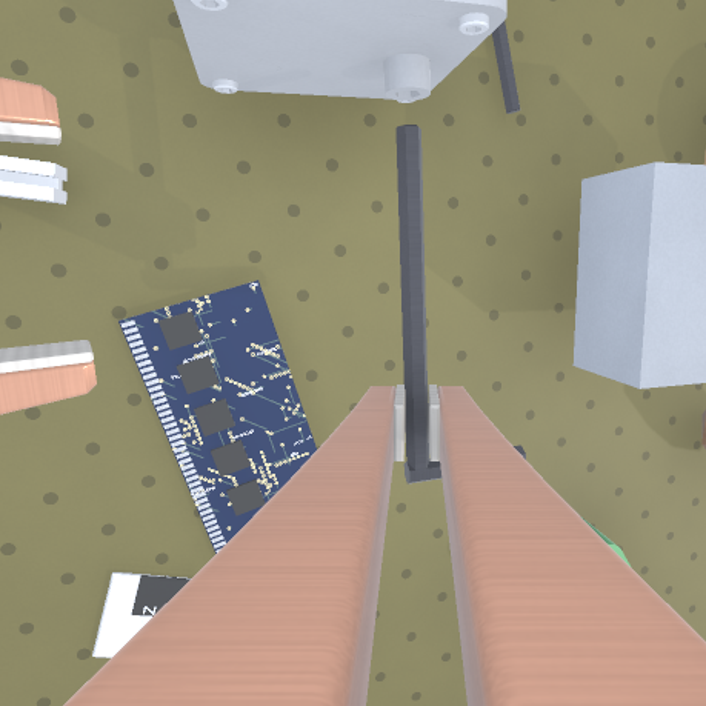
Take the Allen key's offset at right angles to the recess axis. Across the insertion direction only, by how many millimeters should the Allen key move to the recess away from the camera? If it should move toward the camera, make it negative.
+9 mm
